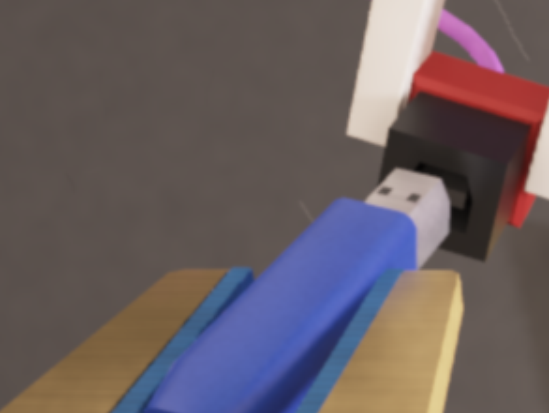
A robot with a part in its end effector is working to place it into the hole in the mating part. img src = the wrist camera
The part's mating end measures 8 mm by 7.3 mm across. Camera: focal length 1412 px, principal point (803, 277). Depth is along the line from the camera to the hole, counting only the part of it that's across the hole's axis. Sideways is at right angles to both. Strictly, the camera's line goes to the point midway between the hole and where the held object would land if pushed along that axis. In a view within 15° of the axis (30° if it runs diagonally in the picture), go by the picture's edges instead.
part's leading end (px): (419, 198)
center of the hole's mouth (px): (437, 196)
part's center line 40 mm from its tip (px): (251, 387)
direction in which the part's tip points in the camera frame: [0.18, -0.51, 0.84]
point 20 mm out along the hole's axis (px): (387, 271)

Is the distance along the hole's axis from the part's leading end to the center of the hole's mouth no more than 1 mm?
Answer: no
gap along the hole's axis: 0.0040 m
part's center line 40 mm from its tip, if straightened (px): (297, 372)
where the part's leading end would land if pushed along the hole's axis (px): (428, 185)
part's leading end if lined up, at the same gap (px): (428, 210)

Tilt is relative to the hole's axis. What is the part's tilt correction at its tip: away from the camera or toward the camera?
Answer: The tip needs 7° away from the camera.

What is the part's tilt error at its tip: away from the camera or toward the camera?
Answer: The tip is off by 7° toward the camera.

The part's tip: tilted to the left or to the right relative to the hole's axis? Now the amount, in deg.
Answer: right, 4 deg

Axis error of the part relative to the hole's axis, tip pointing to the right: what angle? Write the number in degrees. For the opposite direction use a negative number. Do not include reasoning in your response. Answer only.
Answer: 4

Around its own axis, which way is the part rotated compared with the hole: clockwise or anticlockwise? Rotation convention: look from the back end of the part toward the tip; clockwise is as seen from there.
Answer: anticlockwise

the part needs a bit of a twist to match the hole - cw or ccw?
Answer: cw

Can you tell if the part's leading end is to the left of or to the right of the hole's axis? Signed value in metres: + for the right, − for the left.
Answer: -0.0017

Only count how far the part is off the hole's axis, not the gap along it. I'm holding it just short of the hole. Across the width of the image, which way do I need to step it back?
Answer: To the right.
